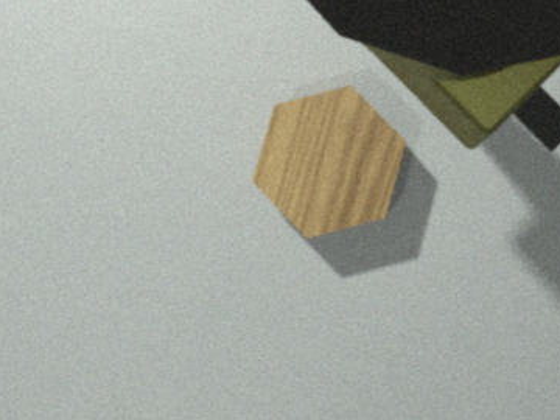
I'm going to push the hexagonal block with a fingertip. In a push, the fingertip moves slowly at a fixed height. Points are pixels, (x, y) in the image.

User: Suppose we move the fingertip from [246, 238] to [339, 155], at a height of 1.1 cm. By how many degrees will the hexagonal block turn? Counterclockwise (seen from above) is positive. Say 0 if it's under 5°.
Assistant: 0
